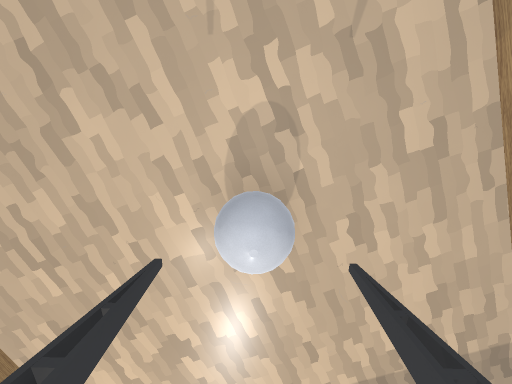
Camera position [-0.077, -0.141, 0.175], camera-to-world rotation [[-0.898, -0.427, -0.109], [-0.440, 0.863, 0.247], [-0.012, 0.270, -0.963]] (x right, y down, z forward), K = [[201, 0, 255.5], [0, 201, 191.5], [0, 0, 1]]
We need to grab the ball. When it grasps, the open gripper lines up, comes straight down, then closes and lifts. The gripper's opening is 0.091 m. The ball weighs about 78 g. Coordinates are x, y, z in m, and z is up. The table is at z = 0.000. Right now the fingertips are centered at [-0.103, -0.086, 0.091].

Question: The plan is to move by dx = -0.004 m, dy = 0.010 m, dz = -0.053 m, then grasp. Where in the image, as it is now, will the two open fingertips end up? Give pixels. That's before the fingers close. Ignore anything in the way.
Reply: [195, 231] and [315, 234]

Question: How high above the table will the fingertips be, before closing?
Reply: 0.037 m

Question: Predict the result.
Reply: It's held firmly, and lifts cleanly.
